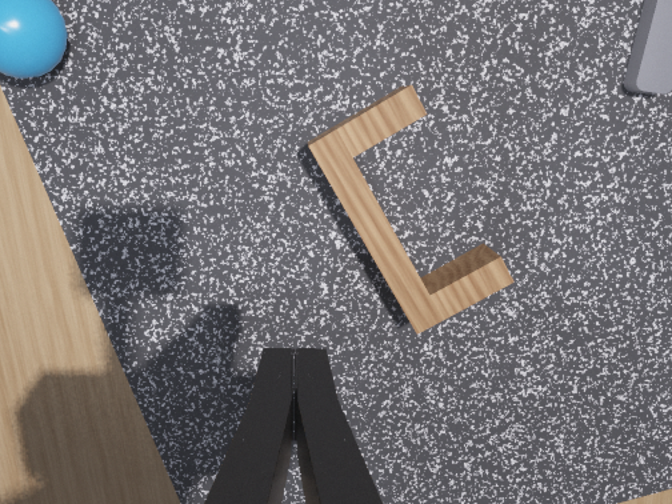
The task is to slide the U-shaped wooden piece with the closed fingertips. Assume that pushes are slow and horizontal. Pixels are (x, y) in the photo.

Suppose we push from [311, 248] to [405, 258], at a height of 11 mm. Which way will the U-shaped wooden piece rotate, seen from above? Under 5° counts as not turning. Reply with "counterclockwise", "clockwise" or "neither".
counterclockwise
